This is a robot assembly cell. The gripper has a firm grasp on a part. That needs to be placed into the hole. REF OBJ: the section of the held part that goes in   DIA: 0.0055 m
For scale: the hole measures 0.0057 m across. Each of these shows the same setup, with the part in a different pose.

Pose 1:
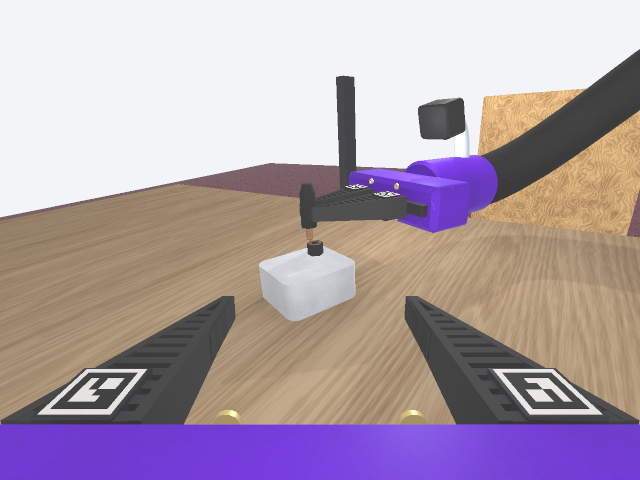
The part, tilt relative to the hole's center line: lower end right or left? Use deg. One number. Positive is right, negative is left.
-1
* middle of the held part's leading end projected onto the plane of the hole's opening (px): [309, 239]
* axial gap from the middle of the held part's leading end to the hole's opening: 0.2 mm

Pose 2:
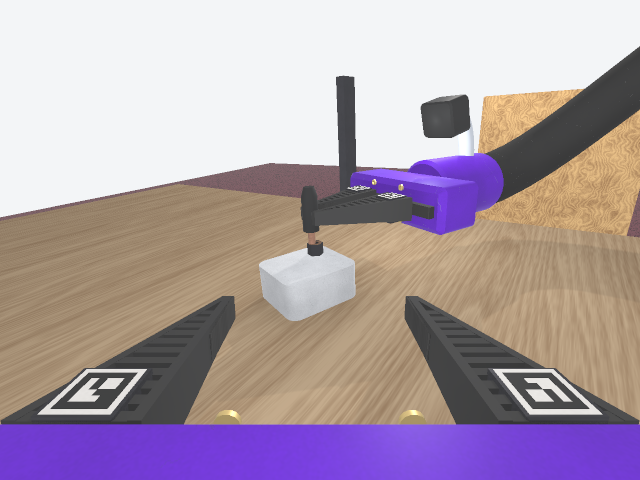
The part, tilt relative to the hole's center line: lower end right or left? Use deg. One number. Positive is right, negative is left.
0
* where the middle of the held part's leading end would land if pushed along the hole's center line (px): [312, 244]
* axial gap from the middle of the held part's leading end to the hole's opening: 0.2 mm

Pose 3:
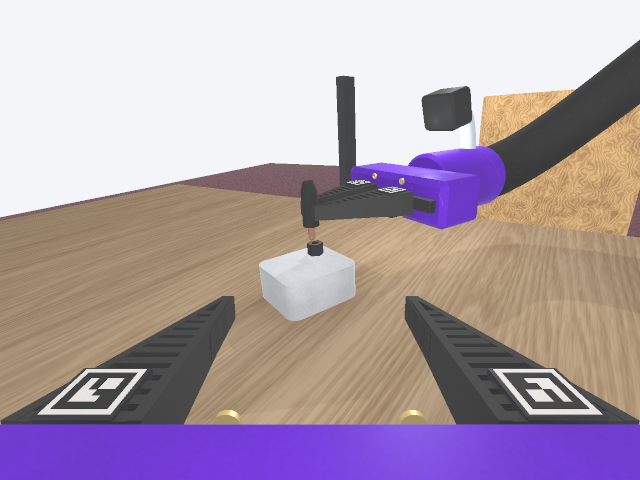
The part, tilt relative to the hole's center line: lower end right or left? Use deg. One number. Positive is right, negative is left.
0
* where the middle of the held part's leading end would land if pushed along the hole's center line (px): [312, 244]
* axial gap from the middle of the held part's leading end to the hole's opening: 4.6 mm

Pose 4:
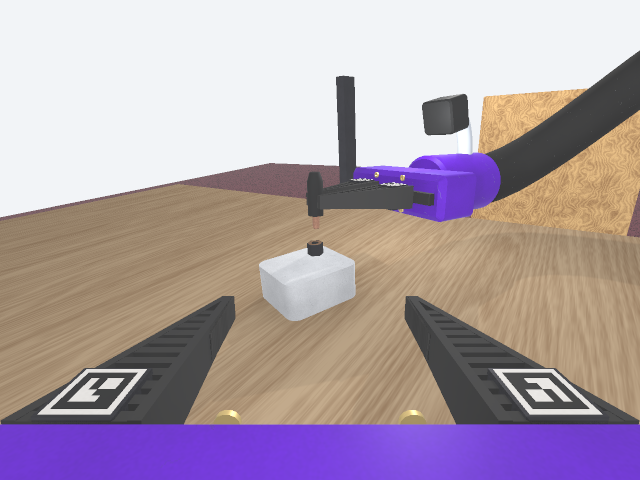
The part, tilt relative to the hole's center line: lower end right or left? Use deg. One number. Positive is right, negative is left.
-2
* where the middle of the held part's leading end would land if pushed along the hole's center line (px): [316, 238]
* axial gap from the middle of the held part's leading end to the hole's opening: 8.4 mm
